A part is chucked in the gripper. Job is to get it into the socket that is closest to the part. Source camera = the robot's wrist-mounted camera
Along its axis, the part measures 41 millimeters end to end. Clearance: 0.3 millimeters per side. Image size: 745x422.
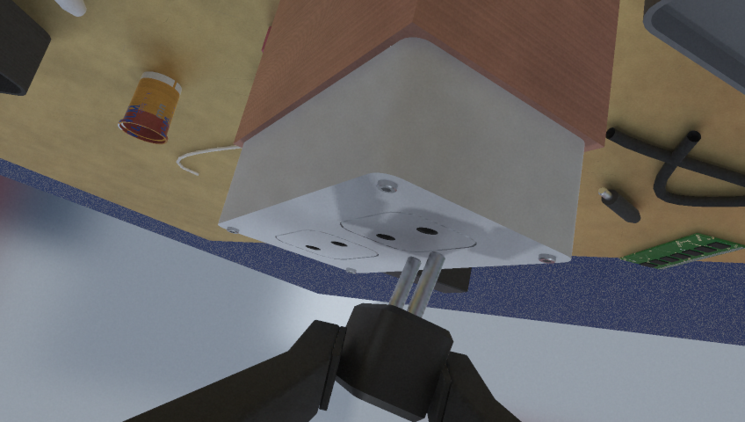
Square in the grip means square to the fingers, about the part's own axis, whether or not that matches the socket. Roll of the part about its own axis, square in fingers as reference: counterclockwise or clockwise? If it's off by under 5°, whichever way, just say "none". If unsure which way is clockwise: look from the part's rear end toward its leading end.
Clockwise
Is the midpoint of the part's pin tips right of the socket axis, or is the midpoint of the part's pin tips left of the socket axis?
Right
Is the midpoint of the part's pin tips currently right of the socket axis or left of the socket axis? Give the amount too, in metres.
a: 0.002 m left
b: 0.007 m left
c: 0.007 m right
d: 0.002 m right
c
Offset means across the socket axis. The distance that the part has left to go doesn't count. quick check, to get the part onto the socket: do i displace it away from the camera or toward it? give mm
toward the camera, 7 mm
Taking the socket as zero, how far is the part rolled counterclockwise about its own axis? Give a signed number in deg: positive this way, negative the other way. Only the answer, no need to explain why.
18
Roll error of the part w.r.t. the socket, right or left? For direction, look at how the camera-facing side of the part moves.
Left
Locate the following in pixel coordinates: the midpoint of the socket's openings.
[405, 234]
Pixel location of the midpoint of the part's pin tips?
[426, 256]
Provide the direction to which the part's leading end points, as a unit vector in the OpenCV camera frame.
[0.40, -0.88, 0.25]
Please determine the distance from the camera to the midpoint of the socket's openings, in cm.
14.9 cm
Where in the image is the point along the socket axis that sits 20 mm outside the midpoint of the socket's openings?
[390, 306]
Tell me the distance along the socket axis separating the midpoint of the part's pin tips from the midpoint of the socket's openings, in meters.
0.003
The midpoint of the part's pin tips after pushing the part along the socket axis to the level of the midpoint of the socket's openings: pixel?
[428, 245]
